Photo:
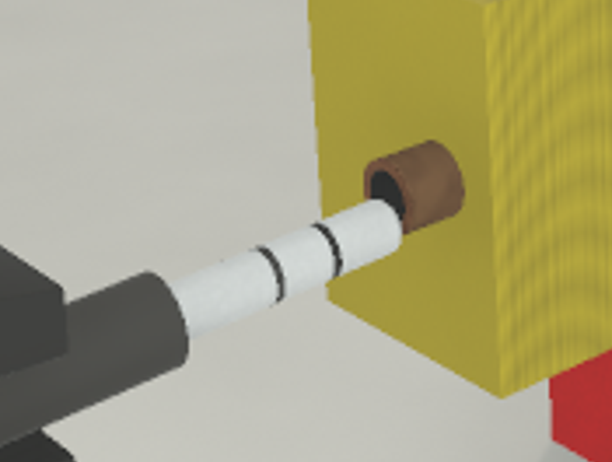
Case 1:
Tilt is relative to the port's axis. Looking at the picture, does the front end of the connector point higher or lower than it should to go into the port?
higher

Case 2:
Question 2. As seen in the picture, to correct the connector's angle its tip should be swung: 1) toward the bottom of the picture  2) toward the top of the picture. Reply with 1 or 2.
1

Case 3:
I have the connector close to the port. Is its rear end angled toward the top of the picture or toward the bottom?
Bottom

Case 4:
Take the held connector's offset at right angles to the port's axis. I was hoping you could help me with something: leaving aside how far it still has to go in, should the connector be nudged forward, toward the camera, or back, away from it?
back

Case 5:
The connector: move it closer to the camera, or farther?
Farther

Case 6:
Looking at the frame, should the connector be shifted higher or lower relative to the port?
Higher
